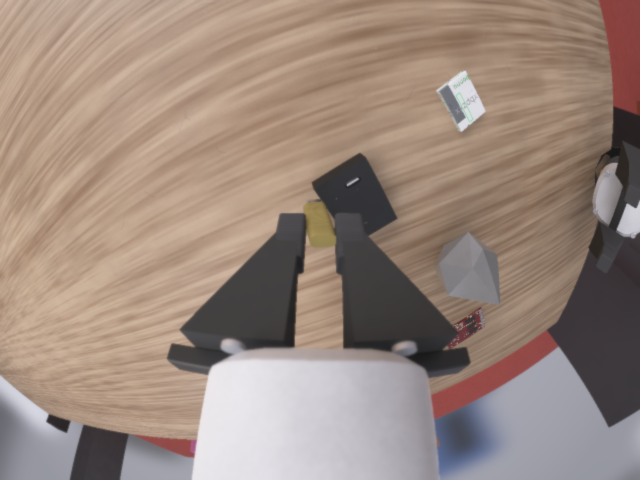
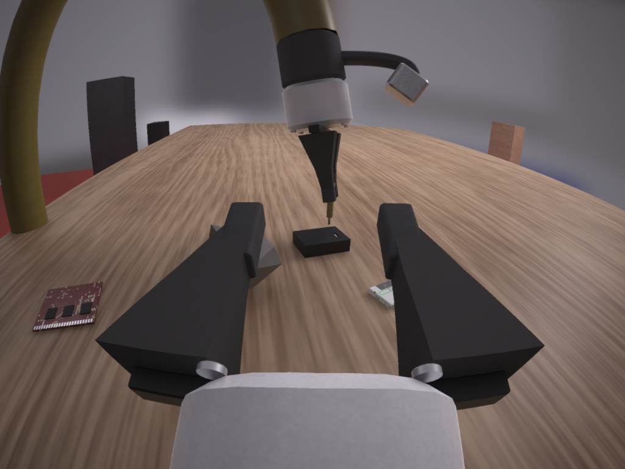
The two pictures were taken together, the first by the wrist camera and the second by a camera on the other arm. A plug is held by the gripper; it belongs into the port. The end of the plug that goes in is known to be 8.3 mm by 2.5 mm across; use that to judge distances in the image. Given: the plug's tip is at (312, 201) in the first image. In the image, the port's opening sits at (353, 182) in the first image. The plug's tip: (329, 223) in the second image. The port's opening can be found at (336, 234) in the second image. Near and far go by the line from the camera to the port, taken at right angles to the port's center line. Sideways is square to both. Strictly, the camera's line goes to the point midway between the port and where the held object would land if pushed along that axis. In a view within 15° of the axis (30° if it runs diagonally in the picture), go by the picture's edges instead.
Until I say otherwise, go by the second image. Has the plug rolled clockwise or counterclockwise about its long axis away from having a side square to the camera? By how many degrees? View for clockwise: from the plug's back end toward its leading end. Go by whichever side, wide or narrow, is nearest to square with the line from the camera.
Can't tell exactly from this view: probably between 12 degrees clockwise and 40 degrees counterclockwise. I'd look again from closer, or from another side.
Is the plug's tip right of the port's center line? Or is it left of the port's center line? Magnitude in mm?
Left, 7 mm
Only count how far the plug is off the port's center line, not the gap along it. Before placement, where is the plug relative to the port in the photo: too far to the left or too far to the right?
It's too far to the left.
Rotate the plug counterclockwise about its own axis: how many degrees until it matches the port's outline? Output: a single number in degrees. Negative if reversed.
32
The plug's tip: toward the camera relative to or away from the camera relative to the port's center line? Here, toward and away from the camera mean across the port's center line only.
Away
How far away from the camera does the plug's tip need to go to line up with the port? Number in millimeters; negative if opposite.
-21
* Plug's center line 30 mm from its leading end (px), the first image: (320, 231)
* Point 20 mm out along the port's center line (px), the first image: (364, 197)
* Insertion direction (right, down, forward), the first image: [-0.11, -0.52, 0.85]
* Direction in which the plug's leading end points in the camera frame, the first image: [-0.11, -0.52, 0.85]
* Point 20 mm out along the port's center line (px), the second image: (337, 213)
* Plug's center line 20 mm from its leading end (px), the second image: (330, 202)
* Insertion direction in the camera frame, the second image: [-0.04, 0.91, 0.41]
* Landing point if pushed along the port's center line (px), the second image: (329, 225)
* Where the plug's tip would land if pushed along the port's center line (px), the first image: (312, 200)
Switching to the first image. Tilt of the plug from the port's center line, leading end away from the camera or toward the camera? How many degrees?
0 degrees
